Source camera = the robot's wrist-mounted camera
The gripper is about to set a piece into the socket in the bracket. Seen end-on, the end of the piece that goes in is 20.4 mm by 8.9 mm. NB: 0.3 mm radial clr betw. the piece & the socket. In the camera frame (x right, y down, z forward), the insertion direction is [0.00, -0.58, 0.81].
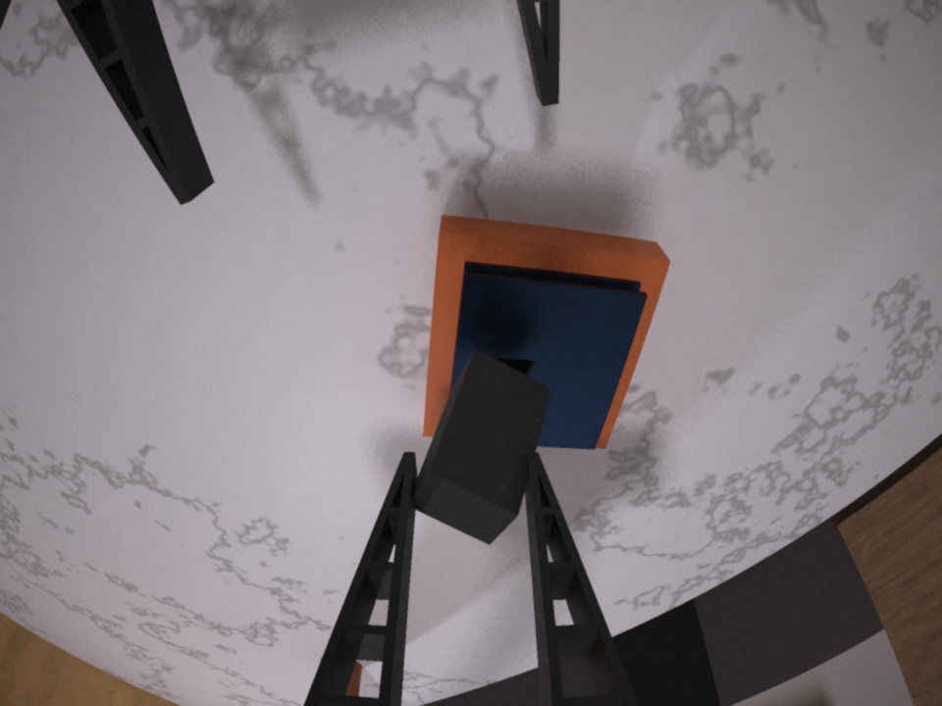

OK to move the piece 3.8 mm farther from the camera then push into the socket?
No. Swing the piece's tail end 13° right and 3° farther from the camera, pivoting on its tip. Twist it 18° counterclockwise, as seen from its tail end. Then make that move, and slide it straight in.

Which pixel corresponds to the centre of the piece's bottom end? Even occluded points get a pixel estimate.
(505, 374)

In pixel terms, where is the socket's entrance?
(505, 369)

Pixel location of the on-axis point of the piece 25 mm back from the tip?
(491, 418)

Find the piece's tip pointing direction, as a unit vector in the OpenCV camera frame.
[0.23, -0.54, 0.81]

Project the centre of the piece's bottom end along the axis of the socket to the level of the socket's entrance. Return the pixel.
(504, 361)

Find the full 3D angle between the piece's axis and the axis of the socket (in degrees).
14
